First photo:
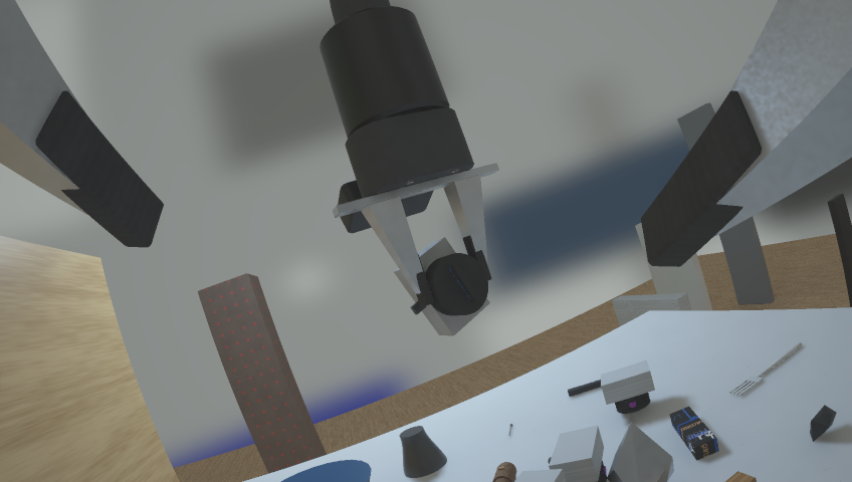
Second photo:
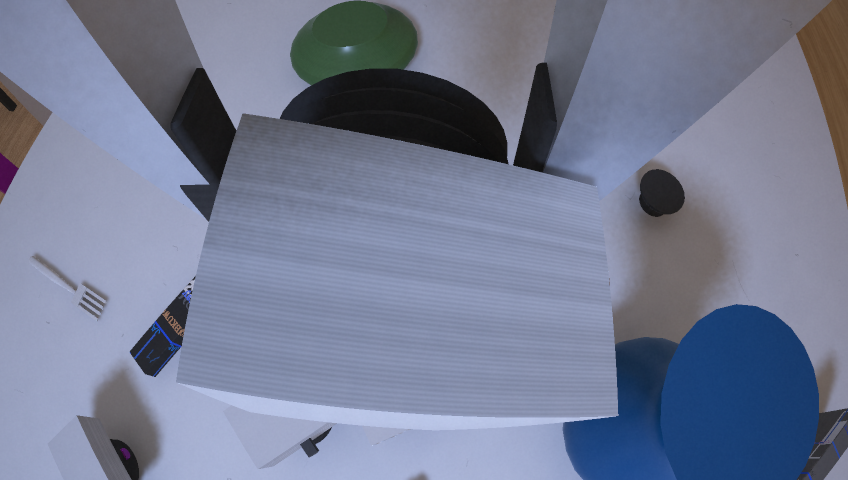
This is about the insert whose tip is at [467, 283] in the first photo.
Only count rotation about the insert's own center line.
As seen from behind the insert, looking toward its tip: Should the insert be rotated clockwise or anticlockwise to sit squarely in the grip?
anticlockwise
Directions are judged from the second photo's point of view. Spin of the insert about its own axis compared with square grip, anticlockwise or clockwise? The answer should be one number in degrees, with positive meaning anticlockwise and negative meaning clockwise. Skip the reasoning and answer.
-17
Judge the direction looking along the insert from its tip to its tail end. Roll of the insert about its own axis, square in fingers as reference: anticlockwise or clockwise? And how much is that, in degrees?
anticlockwise, 17°
